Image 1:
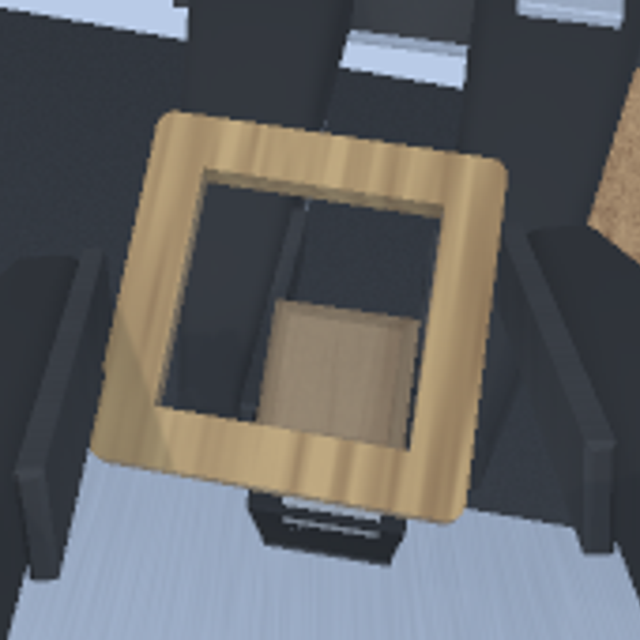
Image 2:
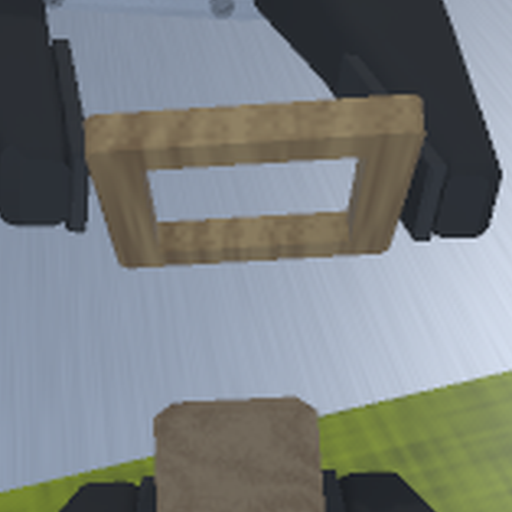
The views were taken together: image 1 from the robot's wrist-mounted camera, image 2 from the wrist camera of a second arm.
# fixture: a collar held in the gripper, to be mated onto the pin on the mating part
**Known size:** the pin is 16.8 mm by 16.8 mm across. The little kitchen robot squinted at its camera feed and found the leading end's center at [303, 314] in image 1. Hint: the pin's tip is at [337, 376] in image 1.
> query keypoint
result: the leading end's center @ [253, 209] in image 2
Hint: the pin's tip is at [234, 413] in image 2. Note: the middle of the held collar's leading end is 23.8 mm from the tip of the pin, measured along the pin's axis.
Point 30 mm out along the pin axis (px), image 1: [338, 310]
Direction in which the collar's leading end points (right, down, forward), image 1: [0.07, 0.35, 0.93]
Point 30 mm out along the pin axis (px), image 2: [220, 163]
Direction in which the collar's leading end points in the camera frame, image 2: [0.04, 0.96, -0.27]
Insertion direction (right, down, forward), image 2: [0.04, 0.96, -0.27]
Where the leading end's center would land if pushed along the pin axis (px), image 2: [266, 410]
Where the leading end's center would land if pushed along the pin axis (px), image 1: [307, 365]
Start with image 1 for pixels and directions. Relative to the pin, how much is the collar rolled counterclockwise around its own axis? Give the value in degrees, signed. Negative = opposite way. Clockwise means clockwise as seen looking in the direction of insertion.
-1
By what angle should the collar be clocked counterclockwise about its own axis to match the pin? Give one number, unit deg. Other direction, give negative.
+1
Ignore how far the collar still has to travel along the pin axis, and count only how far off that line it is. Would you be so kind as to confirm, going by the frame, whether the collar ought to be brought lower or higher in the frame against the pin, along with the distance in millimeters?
Lower, 1.3 mm
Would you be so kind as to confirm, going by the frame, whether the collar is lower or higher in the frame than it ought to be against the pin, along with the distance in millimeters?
Higher, 1.3 mm
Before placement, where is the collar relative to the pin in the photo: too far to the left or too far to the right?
It's too far to the left.
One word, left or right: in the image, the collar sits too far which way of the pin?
left
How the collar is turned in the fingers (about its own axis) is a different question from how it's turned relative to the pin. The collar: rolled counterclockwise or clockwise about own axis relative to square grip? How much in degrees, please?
Clockwise, 13°
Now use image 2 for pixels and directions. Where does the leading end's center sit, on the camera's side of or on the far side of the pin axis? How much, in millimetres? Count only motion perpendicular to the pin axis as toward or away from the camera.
Camera's side, 0.6 mm
